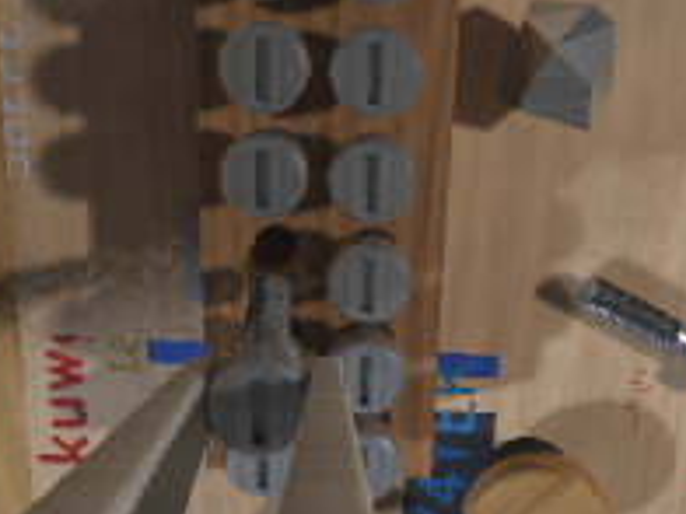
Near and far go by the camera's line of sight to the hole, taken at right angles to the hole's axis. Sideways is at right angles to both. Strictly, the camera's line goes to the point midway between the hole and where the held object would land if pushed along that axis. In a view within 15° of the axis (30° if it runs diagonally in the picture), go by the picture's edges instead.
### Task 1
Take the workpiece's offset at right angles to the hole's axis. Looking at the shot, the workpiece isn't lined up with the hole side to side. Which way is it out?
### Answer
Right
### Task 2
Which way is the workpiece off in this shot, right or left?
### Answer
It's off to the right.
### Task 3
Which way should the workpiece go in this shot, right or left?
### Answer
It should go left.
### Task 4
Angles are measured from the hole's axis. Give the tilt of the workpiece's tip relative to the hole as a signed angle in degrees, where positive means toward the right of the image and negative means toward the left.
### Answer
-5°
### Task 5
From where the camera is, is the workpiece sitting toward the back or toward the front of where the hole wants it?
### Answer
back
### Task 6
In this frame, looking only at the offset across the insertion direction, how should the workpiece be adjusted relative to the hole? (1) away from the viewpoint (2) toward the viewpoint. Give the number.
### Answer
2
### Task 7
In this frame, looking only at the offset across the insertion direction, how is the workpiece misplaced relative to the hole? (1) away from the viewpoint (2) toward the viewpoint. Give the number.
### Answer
1
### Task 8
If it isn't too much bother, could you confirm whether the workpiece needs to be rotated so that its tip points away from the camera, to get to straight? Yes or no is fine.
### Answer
No
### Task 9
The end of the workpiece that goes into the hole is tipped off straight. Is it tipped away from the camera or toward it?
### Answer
away
